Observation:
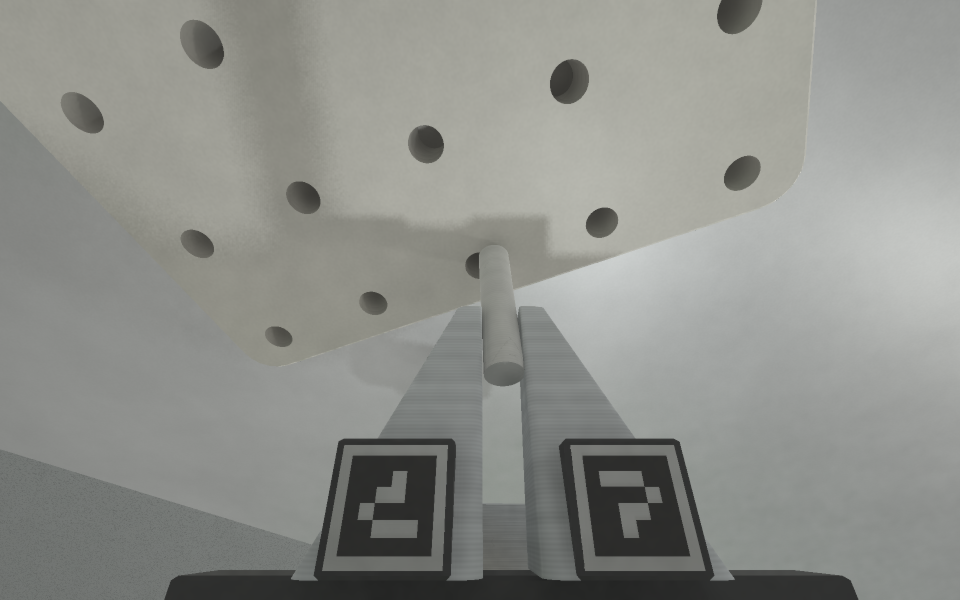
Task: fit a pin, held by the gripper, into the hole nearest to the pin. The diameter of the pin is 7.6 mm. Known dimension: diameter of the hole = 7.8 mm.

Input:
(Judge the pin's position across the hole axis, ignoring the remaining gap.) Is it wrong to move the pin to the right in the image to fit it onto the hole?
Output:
Yes
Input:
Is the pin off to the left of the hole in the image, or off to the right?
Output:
It's off to the right.
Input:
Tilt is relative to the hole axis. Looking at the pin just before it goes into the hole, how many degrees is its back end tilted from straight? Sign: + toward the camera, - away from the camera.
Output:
-10°
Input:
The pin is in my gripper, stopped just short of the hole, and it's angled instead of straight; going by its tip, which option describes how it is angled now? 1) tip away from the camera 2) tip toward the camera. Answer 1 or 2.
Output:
2
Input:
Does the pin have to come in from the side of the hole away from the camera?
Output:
No
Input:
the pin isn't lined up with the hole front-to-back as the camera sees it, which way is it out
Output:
forward, toward the camera
